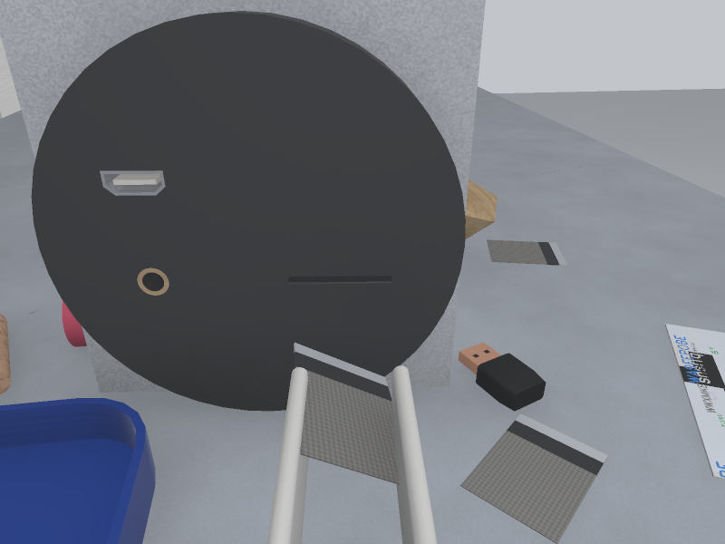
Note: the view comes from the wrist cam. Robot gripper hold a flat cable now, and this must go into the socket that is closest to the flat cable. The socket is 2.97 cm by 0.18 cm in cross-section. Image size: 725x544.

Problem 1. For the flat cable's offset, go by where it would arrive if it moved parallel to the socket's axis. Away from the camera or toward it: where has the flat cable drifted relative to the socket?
Away from it

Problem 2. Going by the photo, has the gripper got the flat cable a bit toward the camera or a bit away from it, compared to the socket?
A bit away from the camera, 15.2 mm.

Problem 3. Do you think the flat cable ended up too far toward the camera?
No

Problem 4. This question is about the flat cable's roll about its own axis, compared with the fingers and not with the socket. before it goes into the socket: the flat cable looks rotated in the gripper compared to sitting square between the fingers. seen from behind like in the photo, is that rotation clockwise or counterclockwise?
clockwise

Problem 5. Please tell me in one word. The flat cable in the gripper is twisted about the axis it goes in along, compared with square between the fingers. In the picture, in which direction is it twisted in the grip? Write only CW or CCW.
CW

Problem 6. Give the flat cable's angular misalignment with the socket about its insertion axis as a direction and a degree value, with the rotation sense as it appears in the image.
clockwise 30 deg

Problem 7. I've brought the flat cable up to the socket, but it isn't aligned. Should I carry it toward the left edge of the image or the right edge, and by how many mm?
The left edge, 0.8 mm

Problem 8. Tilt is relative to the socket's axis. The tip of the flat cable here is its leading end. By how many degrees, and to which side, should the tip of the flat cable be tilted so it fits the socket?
7° to the right

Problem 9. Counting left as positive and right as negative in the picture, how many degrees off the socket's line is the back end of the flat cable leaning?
-7°
